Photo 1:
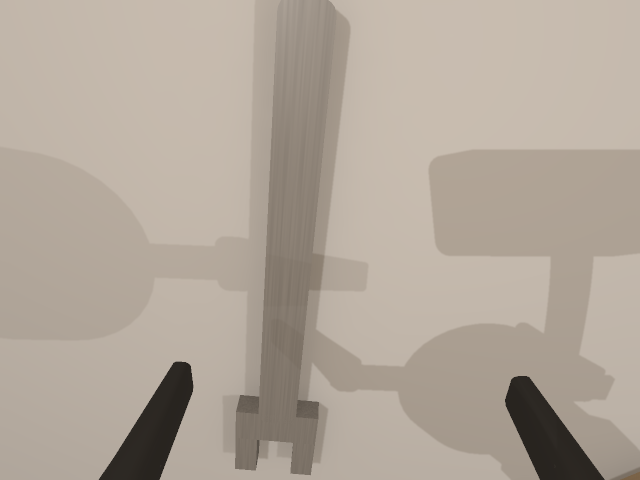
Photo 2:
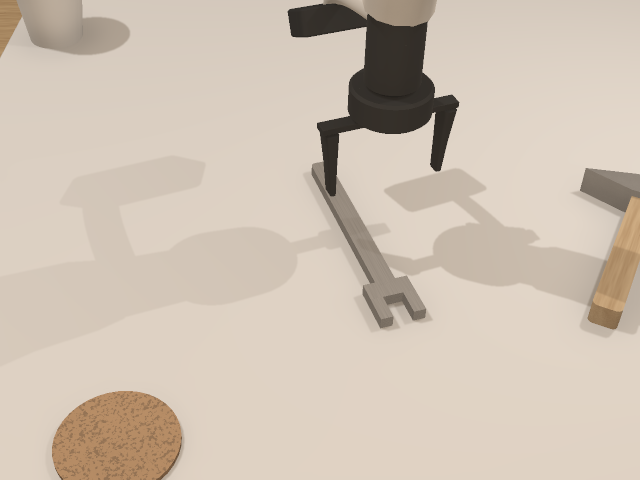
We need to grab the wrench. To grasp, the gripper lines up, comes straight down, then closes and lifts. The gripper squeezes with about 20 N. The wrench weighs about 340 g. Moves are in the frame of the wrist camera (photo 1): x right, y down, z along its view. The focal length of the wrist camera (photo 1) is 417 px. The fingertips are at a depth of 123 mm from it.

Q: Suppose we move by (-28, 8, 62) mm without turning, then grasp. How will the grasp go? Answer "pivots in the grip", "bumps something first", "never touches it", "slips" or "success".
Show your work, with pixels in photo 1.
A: Open fingertips: (172, 348) and (381, 357)
Their height above the table: 5 mm
Way in: clear.
The fingers overlap it by 5 mm from their tips.
Width at the pads: 17 mm
Once gripped, the pads press on it head-on.
Weight: about 340 g
Center of mass: (285, 312), 22 mm horizontally from the middle of where it's gripped
The pads can hold that.
Answer: success
